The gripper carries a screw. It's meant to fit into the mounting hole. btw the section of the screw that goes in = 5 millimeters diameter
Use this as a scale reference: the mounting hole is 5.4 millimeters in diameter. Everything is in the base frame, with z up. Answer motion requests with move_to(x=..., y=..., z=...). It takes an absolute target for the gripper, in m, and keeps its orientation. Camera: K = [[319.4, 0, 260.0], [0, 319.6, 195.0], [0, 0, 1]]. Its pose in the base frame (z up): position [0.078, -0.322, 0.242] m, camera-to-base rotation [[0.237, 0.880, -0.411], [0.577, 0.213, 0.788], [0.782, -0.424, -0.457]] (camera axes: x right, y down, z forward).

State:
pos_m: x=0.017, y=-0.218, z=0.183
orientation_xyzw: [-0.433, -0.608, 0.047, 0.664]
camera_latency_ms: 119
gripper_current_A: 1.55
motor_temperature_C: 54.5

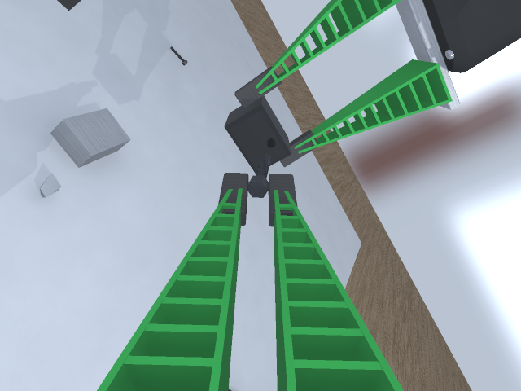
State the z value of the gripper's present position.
0.183

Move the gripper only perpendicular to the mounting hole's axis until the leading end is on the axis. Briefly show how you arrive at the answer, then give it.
Now at x=0.017, y=-0.218, z=0.183
Move by x=0.001, y=0.002, z=0.002
x: 0.017 + 0.001 = 0.018
y: -0.218 + 0.002 = -0.216
z: 0.183 + 0.002 = 0.185
Final answer: move_to(x=0.018, y=-0.216, z=0.185)
